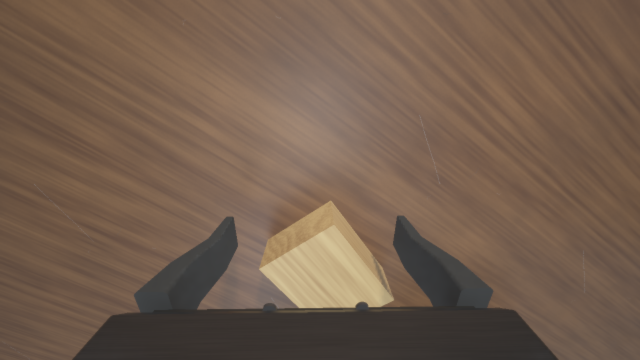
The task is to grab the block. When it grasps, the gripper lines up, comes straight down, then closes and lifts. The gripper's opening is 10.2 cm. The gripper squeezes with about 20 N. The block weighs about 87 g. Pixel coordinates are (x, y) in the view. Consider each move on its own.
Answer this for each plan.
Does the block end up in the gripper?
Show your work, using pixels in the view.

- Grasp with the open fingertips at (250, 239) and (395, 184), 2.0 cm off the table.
Way in: clear.
The fingers overlap it by 1.1 cm from their tips.
They meet a corner or a slope.
That's too steep for friction to hold.
Answer: No.

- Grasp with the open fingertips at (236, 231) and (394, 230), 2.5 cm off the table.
Way in: clear.
The fingers overlap it by 0.6 cm from their tips.
They meet a corner or a slope.
That's too steep for friction to hold.
Answer: No.

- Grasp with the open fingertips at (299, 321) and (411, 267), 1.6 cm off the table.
Way in: clear.
The fingers overlap it by 1.5 cm from their tips.
Width at the pads: 5.9 cm
Once gripped, the pads press on it head-on.
Weight: about 87 g
Center of mass: (328, 268), 3.4 cm horizontally from the middle of where it's gripped
The pads can hold that.
Answer: Yes.

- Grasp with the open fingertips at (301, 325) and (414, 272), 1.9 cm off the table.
Way in: clear.
The fingers overlap it by 1.3 cm from their tips.
Width at the pads: 5.9 cm
Once gripped, the pads press on it head-on.
Weight: about 87 g
Center of mass: (328, 268), 3.5 cm horizontally from the middle of where it's gripped
The pads can hold that.
Answer: Yes.

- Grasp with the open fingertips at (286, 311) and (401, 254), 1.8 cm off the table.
Way in: clear.
The fingers overlap it by 1.3 cm from their tips.
Width at the pads: 5.9 cm
Once gripped, the pads press on it head-on.
Weight: about 87 g
Center of mass: (328, 268), 1.7 cm horizontally from the middle of where it's gripped
The pads can hold that.
Answer: Yes.
